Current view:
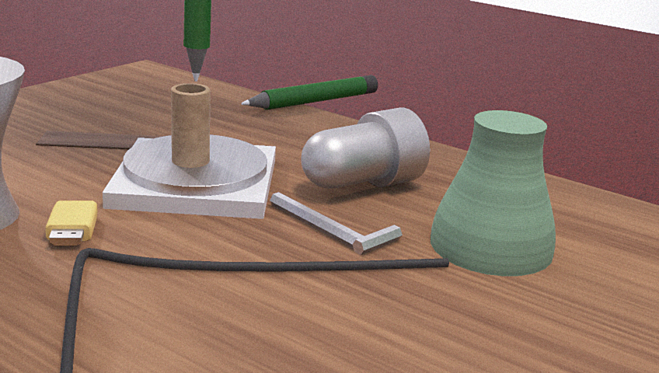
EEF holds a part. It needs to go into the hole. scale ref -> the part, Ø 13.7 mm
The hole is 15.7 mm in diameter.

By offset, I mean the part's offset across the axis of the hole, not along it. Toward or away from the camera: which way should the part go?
Toward the camera
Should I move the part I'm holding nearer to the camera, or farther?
I should move it nearer.
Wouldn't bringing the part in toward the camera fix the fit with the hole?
Yes
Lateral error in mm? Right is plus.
2.7 mm
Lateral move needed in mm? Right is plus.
-2.7 mm
